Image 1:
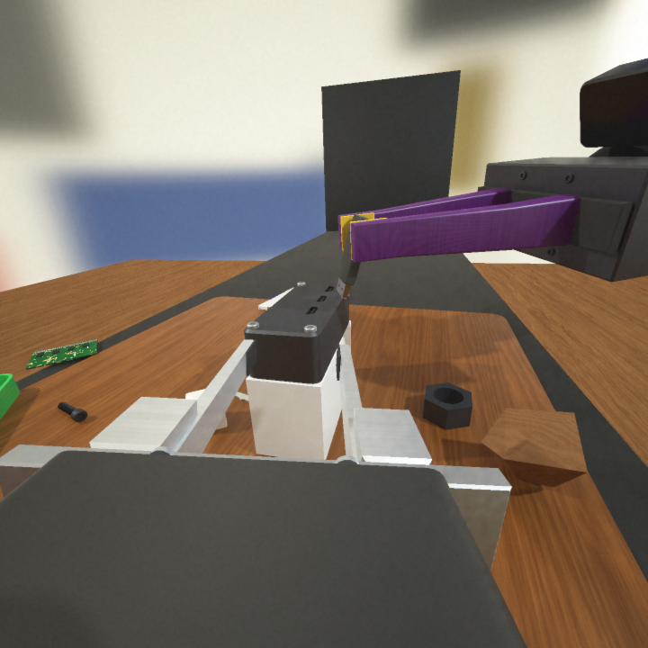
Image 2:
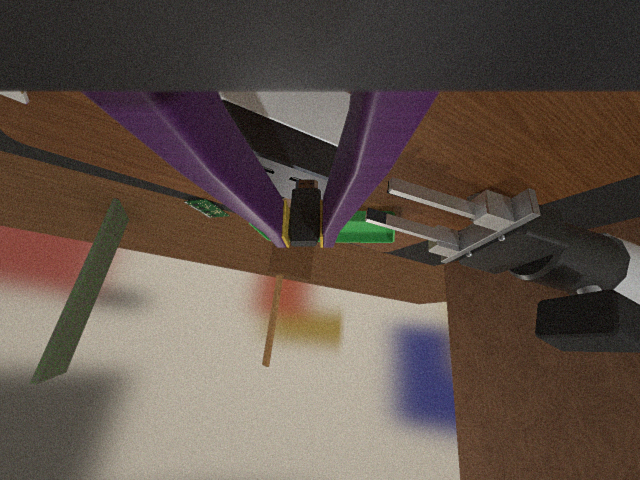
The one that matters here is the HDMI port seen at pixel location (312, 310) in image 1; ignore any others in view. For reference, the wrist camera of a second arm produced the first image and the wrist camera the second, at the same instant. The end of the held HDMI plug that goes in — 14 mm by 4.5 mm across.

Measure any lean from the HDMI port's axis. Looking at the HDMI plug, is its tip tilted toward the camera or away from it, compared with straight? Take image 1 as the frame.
away
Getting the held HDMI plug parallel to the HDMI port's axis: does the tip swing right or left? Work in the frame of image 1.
Right
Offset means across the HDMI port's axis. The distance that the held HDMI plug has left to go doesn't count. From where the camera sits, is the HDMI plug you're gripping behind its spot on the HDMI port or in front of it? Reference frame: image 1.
In front
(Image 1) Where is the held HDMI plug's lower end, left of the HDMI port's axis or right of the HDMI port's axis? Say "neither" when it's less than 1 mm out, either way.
Right
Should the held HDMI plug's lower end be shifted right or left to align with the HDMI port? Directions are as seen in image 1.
Left
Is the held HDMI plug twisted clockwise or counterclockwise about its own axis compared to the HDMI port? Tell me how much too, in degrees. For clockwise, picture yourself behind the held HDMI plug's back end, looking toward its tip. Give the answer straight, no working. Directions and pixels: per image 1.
Counterclockwise, 27°
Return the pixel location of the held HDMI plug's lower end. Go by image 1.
(342, 294)
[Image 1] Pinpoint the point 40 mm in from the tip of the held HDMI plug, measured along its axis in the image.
(358, 228)
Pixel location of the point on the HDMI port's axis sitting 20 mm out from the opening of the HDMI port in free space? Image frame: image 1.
(310, 279)
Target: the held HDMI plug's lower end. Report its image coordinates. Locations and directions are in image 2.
(307, 181)
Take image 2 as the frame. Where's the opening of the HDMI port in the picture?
(299, 180)
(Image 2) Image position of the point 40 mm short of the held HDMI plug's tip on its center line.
(304, 233)
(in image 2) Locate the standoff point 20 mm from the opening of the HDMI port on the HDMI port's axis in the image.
(295, 205)
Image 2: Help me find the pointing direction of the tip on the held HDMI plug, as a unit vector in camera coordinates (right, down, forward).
[0.00, -0.81, 0.59]
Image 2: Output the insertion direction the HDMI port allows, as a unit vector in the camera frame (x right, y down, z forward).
[0.10, -0.92, 0.38]
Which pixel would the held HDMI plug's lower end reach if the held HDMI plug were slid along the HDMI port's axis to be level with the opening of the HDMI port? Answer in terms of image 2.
(309, 166)
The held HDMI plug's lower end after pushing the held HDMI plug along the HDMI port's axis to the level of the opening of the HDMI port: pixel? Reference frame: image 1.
(342, 311)
